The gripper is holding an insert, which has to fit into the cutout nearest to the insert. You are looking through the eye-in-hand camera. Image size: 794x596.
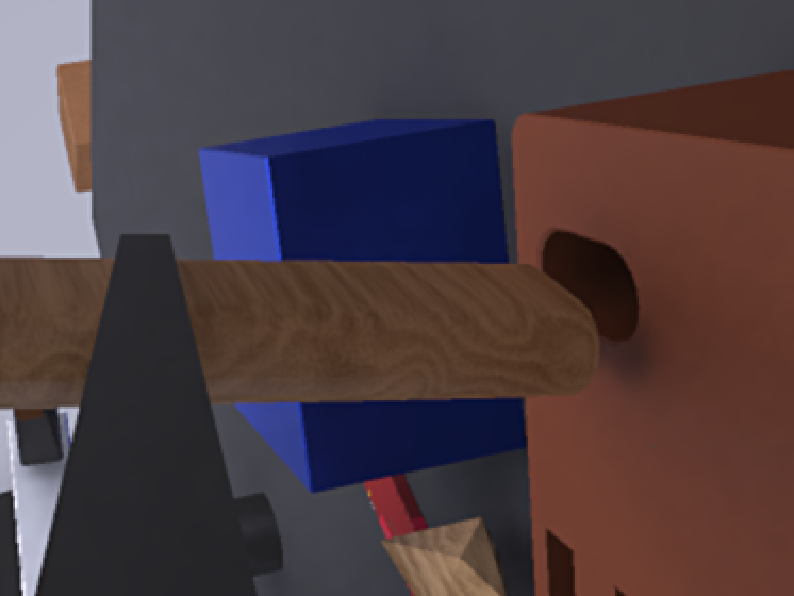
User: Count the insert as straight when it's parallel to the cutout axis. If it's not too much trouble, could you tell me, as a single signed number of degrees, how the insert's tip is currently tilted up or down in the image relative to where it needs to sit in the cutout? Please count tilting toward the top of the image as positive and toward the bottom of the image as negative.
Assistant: -9.5°
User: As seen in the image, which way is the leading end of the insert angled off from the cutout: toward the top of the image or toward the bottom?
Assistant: bottom
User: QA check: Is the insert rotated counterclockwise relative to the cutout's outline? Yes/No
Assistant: No
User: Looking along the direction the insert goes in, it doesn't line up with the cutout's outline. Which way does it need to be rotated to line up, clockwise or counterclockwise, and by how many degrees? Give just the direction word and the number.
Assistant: counterclockwise 13.7
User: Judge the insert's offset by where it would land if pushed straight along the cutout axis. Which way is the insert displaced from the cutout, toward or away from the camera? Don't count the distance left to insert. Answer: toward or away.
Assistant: toward
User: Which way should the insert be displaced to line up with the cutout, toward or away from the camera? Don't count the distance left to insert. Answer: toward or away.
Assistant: away
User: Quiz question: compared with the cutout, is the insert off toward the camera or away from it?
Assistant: Toward it
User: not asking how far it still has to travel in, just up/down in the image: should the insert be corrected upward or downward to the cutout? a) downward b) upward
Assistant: b
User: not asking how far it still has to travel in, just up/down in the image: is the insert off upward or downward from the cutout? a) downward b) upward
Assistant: a
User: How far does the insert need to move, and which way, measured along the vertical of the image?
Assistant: 5 mm toward the top
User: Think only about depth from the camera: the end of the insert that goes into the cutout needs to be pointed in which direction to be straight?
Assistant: Toward the camera
